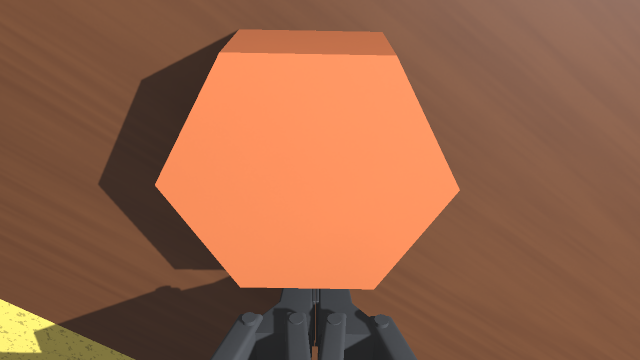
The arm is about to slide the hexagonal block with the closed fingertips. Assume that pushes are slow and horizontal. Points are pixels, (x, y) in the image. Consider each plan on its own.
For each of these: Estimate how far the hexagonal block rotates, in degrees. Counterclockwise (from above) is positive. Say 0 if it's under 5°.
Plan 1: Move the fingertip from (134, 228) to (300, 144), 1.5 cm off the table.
-28
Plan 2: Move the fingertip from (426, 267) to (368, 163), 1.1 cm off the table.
20
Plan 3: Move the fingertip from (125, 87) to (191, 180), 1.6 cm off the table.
25
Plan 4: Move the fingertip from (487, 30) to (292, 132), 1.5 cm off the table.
21
